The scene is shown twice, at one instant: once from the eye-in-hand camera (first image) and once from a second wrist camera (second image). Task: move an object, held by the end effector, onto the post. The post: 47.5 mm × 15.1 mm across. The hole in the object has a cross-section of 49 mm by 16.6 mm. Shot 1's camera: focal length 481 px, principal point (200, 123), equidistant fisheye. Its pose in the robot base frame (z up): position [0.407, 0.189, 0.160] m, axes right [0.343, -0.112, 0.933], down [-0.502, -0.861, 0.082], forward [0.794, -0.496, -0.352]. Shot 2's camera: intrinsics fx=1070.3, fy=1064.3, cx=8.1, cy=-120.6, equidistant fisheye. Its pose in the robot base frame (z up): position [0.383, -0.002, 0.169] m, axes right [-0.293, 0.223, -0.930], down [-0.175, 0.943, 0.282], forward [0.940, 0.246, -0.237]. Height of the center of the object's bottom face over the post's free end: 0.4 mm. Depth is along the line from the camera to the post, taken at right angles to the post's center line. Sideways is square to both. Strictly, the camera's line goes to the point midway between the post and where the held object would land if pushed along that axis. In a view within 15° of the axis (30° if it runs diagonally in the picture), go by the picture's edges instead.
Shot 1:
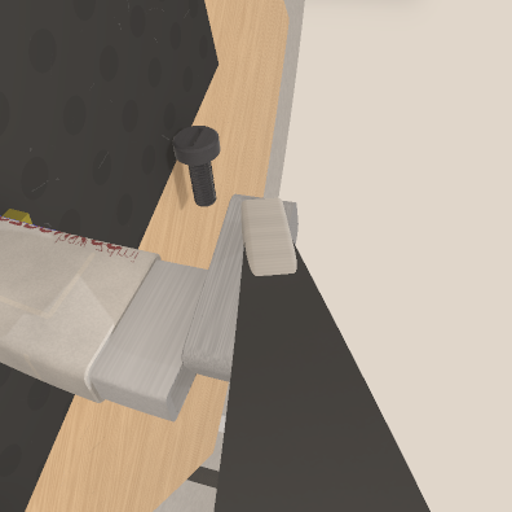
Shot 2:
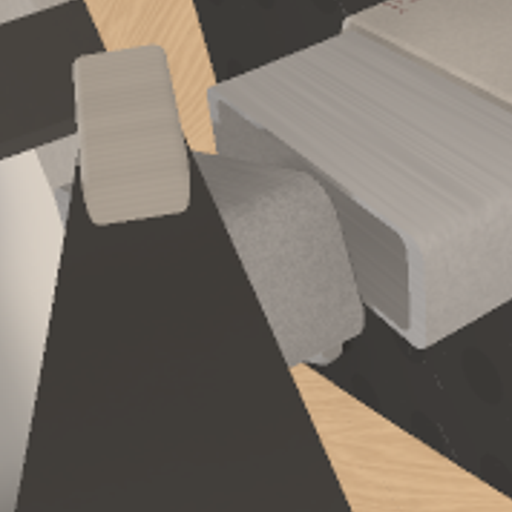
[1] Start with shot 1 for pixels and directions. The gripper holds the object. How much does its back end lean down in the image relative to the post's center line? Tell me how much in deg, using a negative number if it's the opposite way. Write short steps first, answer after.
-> Leading end at (215, 282)
10 mm back along its center line: (248, 289)
If it were straight, that would be at (248, 288)
The difference has a component of 0.4 px down in the image
At about 3.46 px/mm, that's 0.4 / 3.46 = 0.1 mm
Its back end leans asin(0.1 / 10) = 1° that way, so its leading end points up in the image
Answer: 1

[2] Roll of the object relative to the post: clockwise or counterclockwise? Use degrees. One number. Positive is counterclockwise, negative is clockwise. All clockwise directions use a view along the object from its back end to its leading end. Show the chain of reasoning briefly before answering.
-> Across its leading end, its midline runs from (187, 369) to (238, 204)
Matched to the post, that would run from (181, 356) to (241, 223)
So it's rolled about 20° counterclockwise
Answer: 20

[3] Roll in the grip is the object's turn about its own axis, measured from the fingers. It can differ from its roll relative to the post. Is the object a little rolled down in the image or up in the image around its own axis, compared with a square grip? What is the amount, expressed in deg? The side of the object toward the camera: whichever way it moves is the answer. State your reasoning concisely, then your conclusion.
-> Across its leading end, its midline runs from (187, 369) to (238, 204)
Square in the fingers, that would run from (179, 348) to (242, 231)
So it's rolled about 28° down in the image
Answer: down, 28°

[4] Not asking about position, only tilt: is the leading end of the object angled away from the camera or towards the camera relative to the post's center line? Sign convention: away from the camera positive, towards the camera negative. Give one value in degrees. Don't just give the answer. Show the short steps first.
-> If it were straight, the object would be seen about 74° from end-on
It's seen about 74° from end-on
Its back end leans 74 - 74 = 0°
Answer: 0
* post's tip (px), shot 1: (200, 344)
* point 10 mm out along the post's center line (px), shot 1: (234, 351)
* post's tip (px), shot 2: (304, 205)
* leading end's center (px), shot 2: (252, 229)
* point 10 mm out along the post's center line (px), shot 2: (230, 238)
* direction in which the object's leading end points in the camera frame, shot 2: [0.93, -0.27, 0.24]
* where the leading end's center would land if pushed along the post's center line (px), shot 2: (255, 227)
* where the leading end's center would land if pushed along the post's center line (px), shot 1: (213, 282)
